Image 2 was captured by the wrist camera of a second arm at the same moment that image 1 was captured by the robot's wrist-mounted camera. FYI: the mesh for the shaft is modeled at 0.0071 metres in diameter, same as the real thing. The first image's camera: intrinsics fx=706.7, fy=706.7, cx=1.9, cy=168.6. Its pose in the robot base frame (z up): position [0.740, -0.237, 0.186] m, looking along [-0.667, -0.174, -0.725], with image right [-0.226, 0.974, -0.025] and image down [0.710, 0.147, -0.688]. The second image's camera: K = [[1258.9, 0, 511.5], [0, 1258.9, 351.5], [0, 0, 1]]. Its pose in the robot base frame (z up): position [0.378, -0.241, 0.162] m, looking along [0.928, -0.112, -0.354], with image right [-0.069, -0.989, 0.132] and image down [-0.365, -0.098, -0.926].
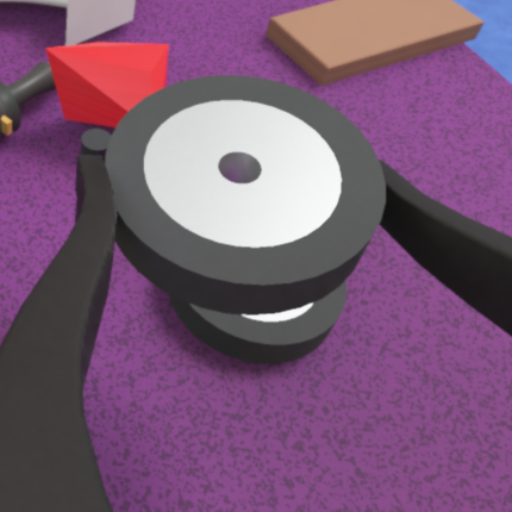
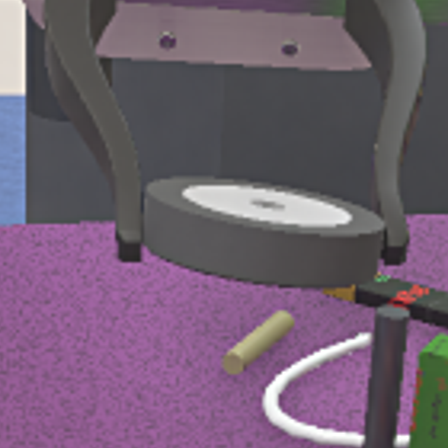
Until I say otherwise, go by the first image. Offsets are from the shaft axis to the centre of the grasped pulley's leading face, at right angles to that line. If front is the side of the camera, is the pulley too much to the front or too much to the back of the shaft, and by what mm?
Too much to the front, 14.9 mm.
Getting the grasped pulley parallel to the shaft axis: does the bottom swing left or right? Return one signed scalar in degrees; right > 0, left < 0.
-3
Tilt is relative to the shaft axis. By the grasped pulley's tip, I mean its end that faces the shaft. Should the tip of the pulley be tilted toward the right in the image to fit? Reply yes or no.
no
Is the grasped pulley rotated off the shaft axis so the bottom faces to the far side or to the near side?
Far side
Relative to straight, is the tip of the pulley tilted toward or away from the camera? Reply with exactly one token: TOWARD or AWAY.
AWAY
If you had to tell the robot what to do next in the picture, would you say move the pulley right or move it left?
I'd say move it left.
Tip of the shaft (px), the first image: (96, 139)
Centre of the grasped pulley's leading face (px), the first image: (230, 203)
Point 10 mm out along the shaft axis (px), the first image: (100, 106)
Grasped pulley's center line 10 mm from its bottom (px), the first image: (238, 172)
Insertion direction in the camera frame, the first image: [0.03, 0.69, 0.72]
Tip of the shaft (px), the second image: (392, 311)
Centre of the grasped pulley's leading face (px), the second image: (261, 257)
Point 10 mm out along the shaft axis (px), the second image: (397, 265)
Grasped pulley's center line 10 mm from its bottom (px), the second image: (267, 211)
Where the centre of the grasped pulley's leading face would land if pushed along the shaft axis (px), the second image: (260, 272)
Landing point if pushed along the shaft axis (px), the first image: (227, 215)
